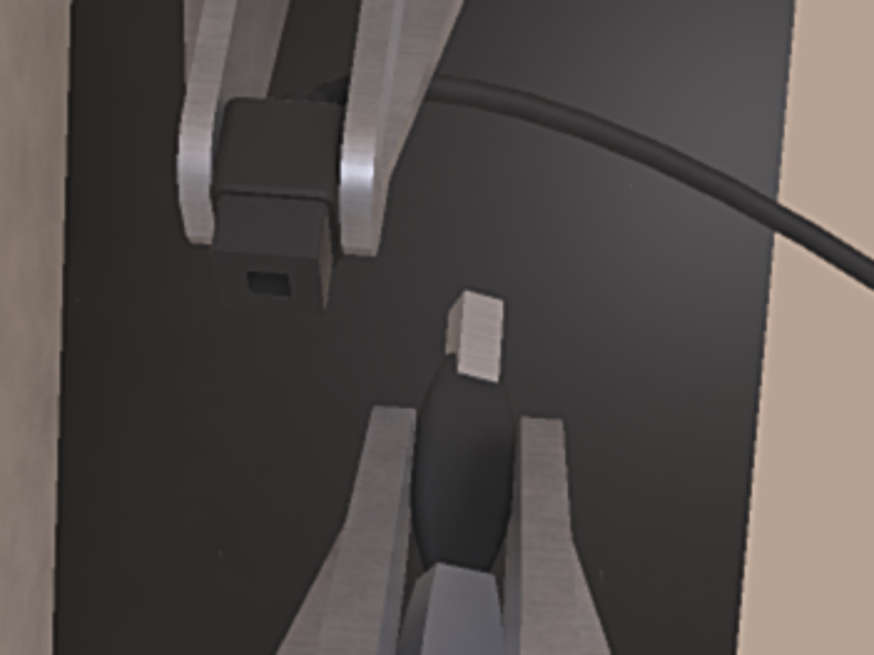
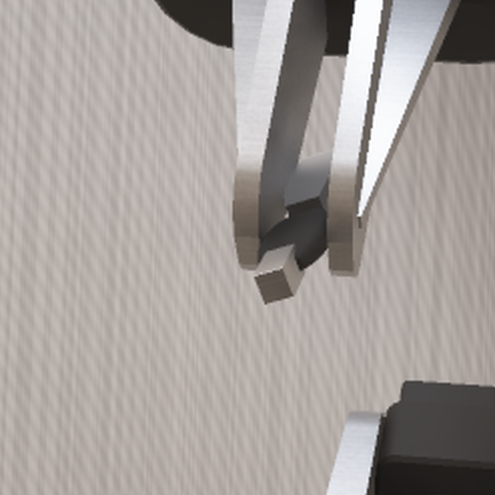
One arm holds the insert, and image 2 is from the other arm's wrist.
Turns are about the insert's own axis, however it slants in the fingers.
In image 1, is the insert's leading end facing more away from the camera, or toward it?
Away
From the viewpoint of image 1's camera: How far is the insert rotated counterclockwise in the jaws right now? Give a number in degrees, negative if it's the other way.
-20
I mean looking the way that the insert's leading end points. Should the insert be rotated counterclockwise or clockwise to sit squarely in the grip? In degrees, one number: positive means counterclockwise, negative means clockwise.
20
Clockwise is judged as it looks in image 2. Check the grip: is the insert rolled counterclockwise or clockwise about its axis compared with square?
Counterclockwise
